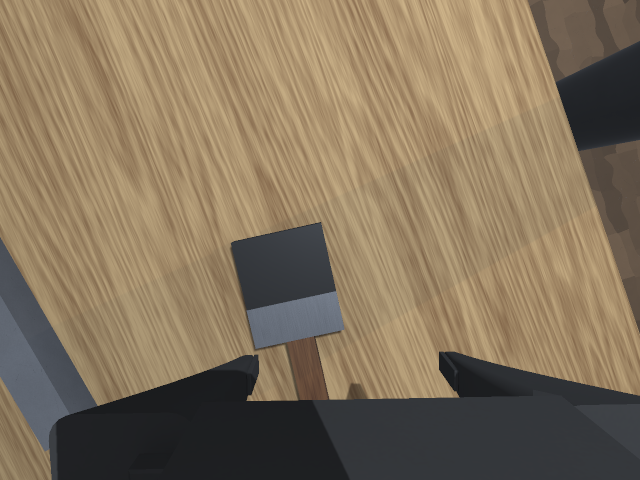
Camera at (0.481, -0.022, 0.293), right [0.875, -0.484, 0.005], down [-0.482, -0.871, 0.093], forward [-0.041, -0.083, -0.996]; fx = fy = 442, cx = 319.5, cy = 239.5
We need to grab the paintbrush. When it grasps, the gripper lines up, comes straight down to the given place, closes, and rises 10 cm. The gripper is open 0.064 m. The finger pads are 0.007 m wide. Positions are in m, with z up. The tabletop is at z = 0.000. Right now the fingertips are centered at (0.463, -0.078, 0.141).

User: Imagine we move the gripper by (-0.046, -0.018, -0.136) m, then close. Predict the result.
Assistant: It's held firmly, and lifts cleanly.

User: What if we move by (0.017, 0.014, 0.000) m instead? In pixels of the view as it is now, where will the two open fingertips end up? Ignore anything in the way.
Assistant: (282, 305) and (463, 302)

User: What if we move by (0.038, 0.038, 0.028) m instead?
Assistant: (297, 223) and (524, 219)
